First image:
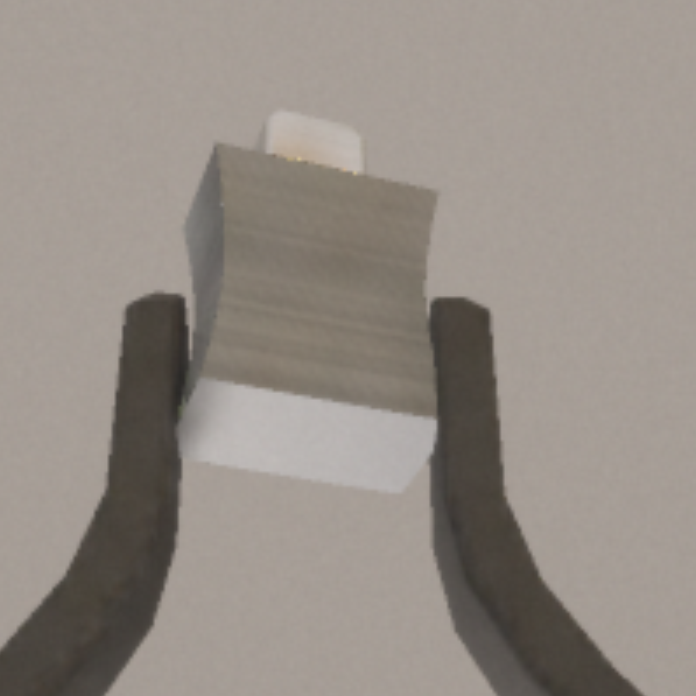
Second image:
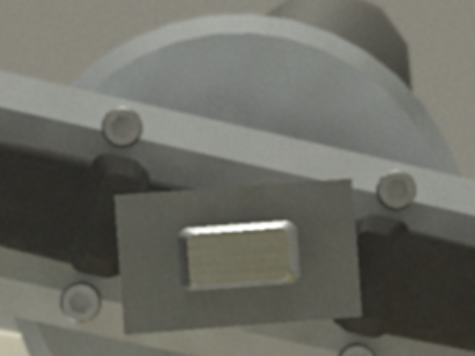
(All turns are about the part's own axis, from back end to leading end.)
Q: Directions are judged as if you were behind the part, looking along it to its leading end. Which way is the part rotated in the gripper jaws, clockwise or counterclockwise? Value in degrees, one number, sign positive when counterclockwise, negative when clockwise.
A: -17
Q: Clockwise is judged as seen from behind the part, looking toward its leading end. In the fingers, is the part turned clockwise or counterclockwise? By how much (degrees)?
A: clockwise, 17°
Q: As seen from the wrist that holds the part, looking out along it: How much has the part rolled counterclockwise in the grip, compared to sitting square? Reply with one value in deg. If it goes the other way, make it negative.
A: -17
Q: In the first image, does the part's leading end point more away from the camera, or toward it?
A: away
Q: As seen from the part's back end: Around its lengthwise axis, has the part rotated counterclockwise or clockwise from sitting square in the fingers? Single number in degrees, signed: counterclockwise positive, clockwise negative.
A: -17
